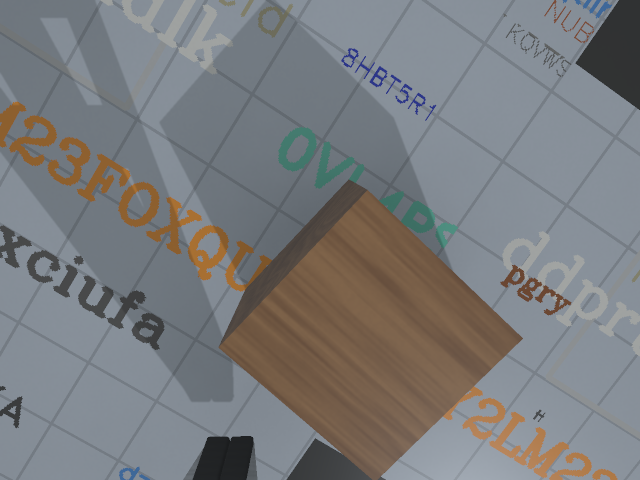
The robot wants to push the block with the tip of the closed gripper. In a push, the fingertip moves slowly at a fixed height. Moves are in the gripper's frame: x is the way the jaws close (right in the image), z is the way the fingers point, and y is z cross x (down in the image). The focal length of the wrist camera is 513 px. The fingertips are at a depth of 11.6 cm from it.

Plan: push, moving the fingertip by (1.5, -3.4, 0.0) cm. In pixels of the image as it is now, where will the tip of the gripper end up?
(294, 313)

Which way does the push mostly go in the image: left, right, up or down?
up

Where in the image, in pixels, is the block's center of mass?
(360, 309)

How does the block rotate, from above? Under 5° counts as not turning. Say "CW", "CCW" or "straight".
CW
